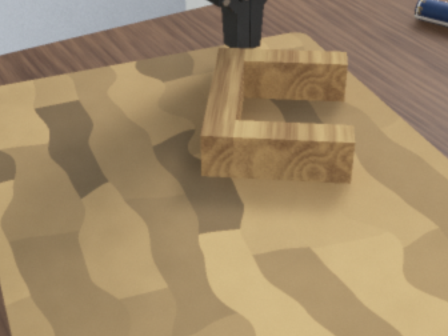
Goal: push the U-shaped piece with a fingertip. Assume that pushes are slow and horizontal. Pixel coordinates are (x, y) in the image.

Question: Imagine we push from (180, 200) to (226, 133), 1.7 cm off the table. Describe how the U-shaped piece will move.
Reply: It slides along with almost no turn.
